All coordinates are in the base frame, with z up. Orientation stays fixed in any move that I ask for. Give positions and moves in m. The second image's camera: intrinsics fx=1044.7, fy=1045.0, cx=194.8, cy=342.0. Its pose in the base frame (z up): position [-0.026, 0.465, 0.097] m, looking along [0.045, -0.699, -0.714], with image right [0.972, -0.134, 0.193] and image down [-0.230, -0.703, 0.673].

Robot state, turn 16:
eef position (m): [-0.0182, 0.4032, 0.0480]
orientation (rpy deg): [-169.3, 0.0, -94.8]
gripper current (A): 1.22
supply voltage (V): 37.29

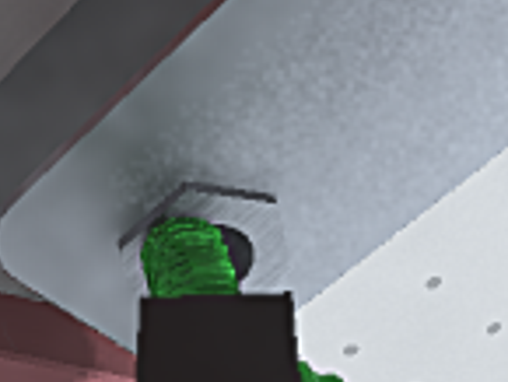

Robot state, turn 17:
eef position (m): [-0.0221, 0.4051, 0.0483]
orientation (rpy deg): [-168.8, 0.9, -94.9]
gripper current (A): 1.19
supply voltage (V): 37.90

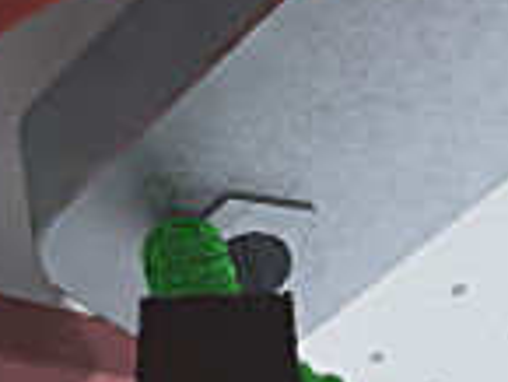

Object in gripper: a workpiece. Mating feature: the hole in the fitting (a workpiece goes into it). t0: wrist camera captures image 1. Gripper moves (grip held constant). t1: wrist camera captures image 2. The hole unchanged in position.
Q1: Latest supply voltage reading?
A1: 37.90 V
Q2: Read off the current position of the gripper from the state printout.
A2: [-0.0221, 0.4051, 0.0483]
